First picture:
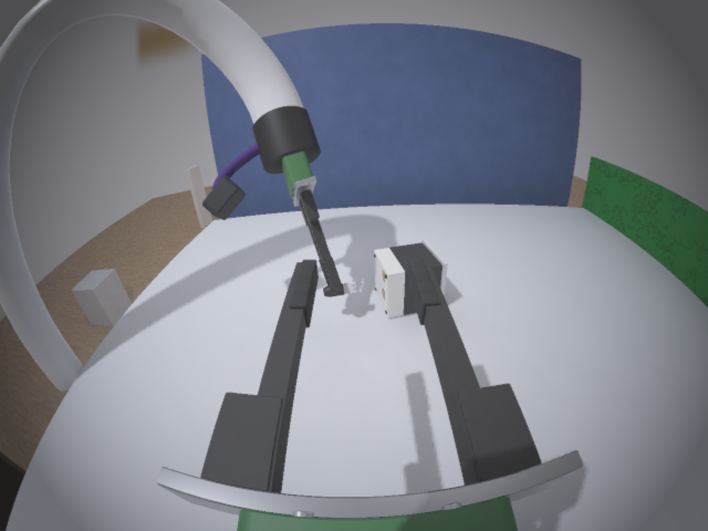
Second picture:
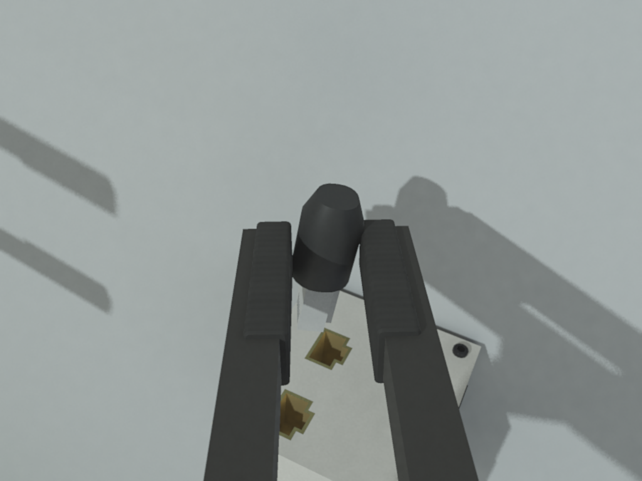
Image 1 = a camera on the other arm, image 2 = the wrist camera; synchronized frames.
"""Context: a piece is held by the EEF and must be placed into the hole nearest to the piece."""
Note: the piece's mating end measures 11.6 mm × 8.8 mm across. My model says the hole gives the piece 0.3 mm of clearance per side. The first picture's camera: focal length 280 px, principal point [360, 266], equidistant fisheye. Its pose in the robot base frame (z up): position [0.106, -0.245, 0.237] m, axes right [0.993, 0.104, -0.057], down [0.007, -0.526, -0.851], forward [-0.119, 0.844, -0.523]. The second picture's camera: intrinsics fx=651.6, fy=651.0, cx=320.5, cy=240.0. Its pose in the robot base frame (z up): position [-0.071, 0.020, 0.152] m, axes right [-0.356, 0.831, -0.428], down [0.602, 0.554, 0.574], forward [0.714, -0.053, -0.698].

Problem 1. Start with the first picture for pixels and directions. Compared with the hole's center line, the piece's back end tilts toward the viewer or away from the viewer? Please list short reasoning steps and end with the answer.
If it were straight, the piece would be seen about 83° from end-on
It's seen about 89° from end-on
Its back end leans 89 - 83 = 6° away from the viewer, so its tip points toward the viewer
Final answer: Away
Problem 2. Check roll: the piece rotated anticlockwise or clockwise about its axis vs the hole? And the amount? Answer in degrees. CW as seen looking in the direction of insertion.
Anticlockwise, 27 degrees
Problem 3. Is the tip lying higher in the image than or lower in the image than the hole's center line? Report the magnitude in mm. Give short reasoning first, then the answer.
Tip at [356, 286], hole at [383, 275]
Gap along the axis ≈ 33.8 mm
Pushed straight in, it lands at [383, 281]
Its miss has a component of 5.9 px toward the bottom of the picture
Scale that way ≈ 0.84 px/mm
Offset = 5.9 / 0.84 = 7.0 mm
Final answer: Lower, 7.0 mm
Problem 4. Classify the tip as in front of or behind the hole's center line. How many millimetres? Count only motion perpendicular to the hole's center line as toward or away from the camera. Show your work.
The first picture: tip at [356, 286], hole at [383, 275]
The second picture: tip at [309, 314], hole at [287, 413]
Let g be the gap along the axis, d the offset away from the first picture's camera, and s the offset downward in the first picture
s ≈ 7.0 mm
In the first picture it looks 34.0 mm out along the axis: 0.97 g + 0.23 d = 34.0
In the second picture it looks 3.6 mm across the axis (right is positive): 0.98 d - 0.2 s = 3.6
Solving: g = 33.8 mm, d = 5.1 mm
Final answer: Behind, 5.1 mm
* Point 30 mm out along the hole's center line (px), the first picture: [358, 280]
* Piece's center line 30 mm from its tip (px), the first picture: [330, 291]
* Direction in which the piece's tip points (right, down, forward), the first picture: [0.98, -0.17, 0.05]
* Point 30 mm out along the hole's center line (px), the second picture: [293, 346]
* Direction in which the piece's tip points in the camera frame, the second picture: [-0.17, 0.75, 0.64]
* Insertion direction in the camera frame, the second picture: [-0.08, 0.75, 0.66]
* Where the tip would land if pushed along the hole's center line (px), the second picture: [301, 391]
